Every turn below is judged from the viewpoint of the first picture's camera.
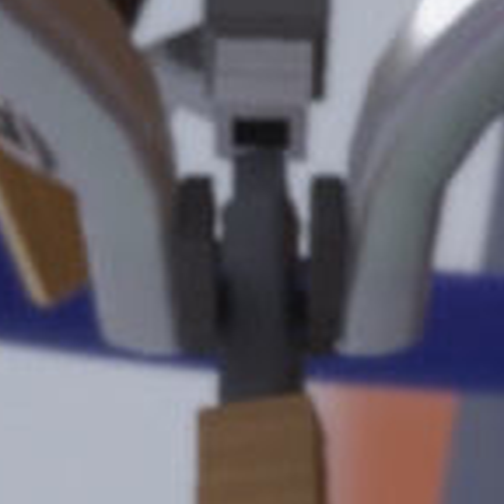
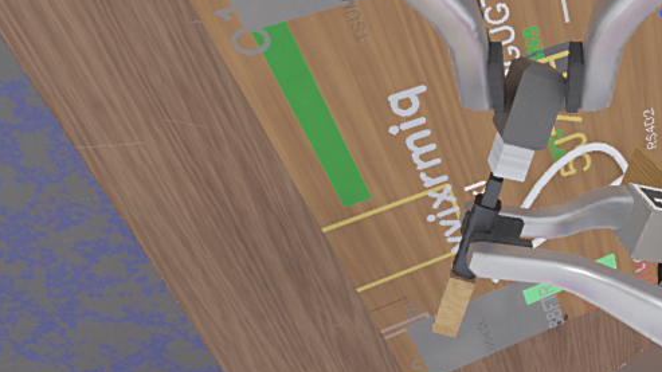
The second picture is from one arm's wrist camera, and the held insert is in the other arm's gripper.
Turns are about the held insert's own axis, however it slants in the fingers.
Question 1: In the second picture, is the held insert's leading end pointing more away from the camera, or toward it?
toward

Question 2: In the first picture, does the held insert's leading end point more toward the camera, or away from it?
away

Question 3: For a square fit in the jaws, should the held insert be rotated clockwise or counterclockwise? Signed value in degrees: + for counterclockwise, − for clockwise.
-13
